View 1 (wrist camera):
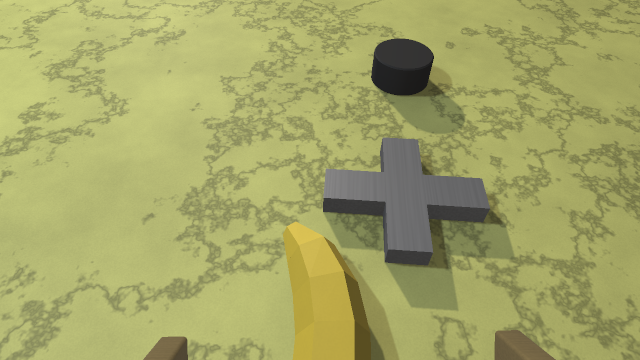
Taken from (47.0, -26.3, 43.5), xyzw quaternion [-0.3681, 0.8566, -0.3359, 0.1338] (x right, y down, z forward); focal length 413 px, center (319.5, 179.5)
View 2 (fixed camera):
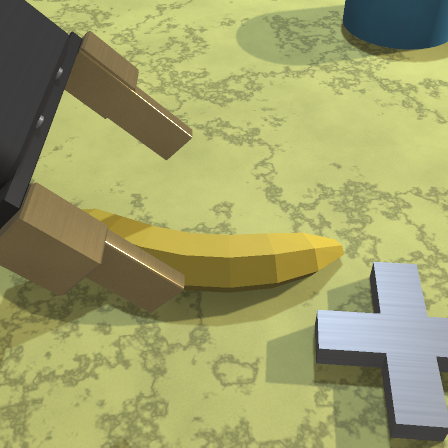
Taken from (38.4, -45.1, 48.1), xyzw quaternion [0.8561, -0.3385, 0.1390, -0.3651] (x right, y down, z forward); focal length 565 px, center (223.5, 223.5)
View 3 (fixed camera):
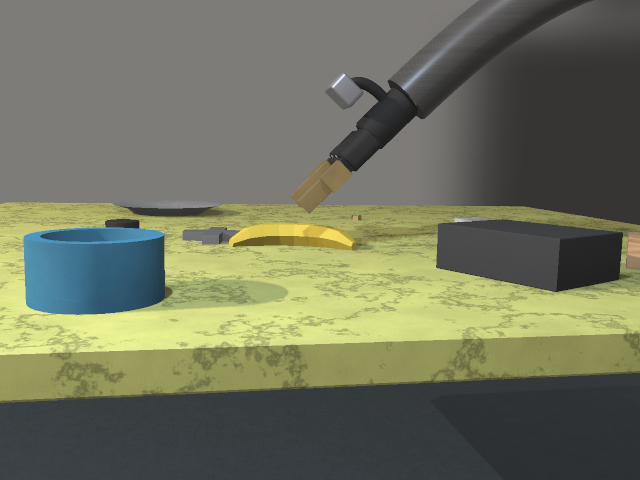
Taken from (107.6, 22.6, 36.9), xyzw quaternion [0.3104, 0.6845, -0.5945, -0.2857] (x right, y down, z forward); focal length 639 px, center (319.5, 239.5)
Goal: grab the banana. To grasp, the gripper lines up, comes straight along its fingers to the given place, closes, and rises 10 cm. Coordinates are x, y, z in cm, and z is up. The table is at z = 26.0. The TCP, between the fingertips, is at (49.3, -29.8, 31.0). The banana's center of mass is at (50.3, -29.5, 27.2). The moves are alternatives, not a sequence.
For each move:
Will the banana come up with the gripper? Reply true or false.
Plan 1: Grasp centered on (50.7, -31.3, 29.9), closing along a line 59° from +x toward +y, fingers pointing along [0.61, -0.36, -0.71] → false
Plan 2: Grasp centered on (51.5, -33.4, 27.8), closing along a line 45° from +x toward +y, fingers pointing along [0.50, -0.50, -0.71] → true
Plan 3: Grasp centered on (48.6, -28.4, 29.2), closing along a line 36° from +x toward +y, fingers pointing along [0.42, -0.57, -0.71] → false
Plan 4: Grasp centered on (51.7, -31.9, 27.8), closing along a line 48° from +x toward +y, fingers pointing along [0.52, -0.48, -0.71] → true
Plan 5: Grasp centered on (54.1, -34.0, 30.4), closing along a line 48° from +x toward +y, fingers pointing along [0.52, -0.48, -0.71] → false
